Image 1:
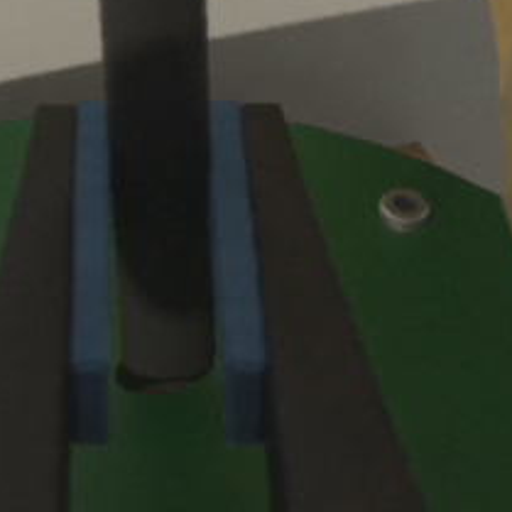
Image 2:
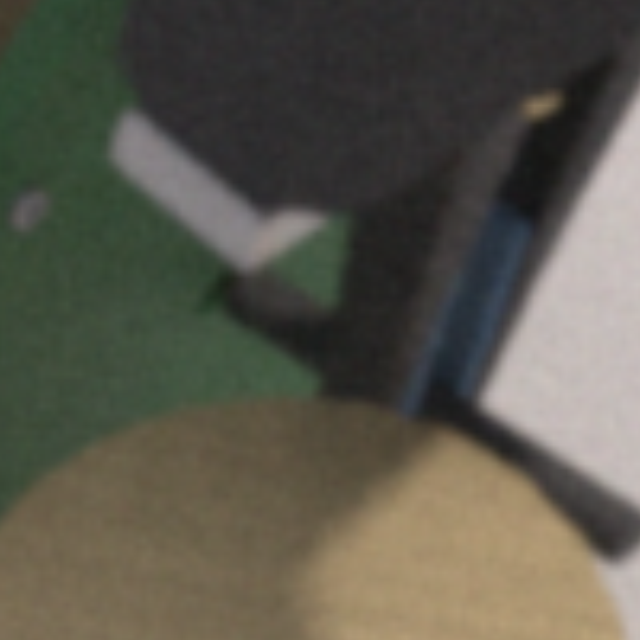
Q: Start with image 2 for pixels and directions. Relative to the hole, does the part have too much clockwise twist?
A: Yes.

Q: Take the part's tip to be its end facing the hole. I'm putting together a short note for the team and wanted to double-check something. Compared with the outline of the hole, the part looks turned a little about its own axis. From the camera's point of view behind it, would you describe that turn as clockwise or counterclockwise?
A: Clockwise

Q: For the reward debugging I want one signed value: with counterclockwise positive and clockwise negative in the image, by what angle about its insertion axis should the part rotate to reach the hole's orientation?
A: 17°

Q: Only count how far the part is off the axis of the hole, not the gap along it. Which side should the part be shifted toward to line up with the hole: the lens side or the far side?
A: the far side

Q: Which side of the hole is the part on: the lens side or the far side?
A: the lens side

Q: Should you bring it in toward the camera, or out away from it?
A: Out away from it

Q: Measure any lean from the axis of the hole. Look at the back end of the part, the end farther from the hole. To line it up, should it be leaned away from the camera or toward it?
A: Away

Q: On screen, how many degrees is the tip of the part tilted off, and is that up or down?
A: 4°, down

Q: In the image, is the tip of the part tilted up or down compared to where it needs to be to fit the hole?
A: down

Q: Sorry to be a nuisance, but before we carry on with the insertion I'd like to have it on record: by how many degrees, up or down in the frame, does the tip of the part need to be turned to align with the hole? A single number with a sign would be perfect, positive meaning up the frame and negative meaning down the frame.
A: +4°
